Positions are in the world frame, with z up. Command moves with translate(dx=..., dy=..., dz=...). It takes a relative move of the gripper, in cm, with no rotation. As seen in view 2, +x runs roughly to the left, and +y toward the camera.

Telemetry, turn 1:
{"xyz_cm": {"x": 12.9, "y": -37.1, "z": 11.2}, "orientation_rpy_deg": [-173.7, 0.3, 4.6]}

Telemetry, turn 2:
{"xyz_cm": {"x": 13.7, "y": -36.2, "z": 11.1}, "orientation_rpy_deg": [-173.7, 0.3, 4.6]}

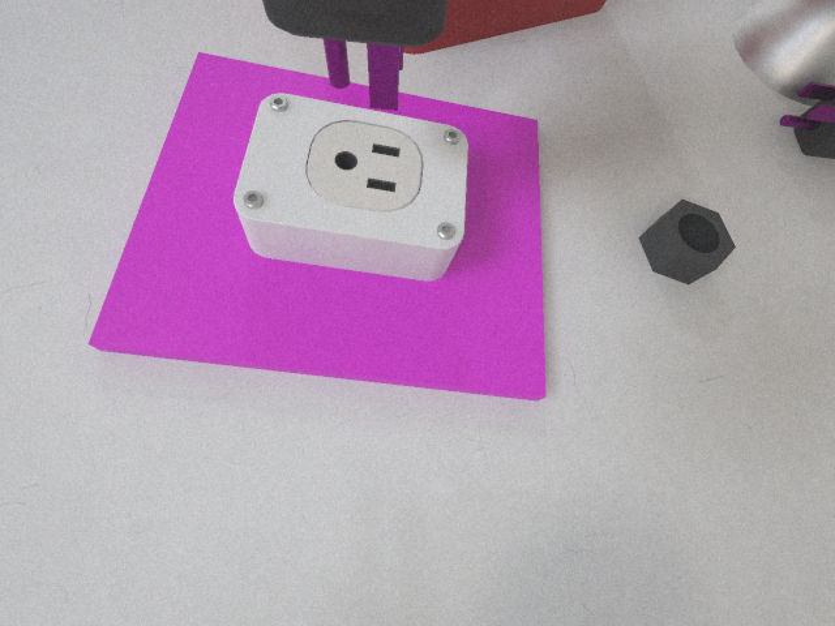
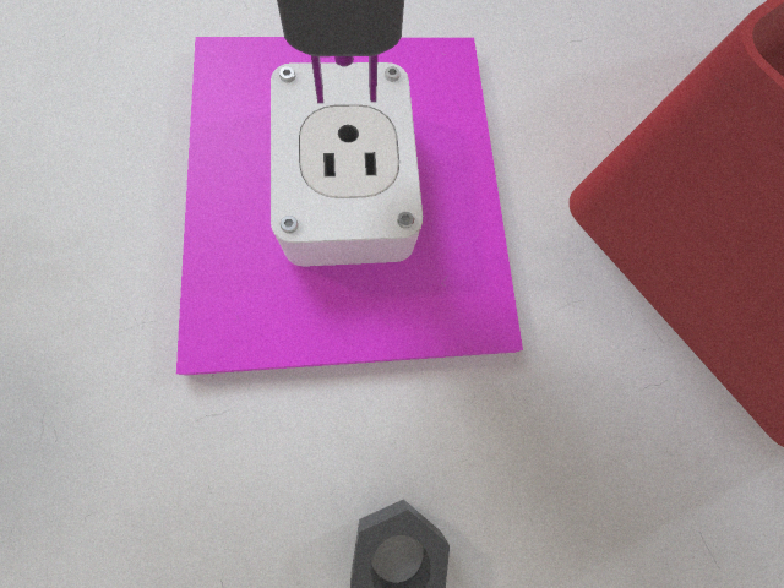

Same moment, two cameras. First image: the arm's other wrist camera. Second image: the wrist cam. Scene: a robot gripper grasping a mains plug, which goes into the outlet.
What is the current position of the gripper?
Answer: {"x": 13.7, "y": -36.2, "z": 11.1}
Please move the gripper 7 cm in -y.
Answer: translate(dx=0.0, dy=-7.0, dz=0.0)
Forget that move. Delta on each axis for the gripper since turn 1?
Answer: {"x": 0.8, "y": 0.9, "z": -0.1}
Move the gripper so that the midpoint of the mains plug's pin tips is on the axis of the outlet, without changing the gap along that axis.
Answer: translate(dx=0.0, dy=0.2, dz=0.0)
